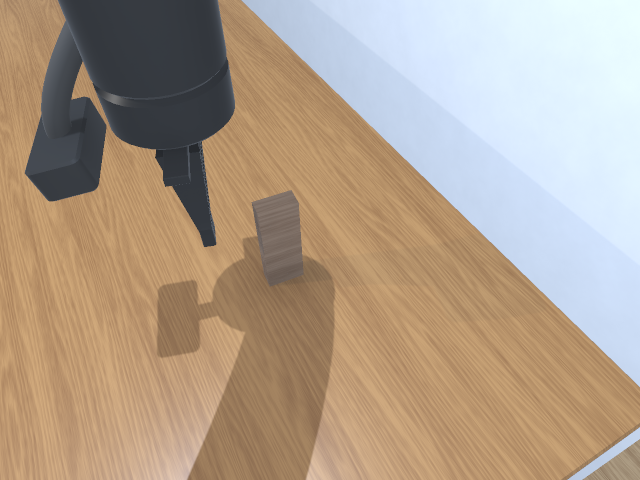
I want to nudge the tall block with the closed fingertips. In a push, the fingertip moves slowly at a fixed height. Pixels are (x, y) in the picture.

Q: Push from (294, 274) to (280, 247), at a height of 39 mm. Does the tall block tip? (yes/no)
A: yes
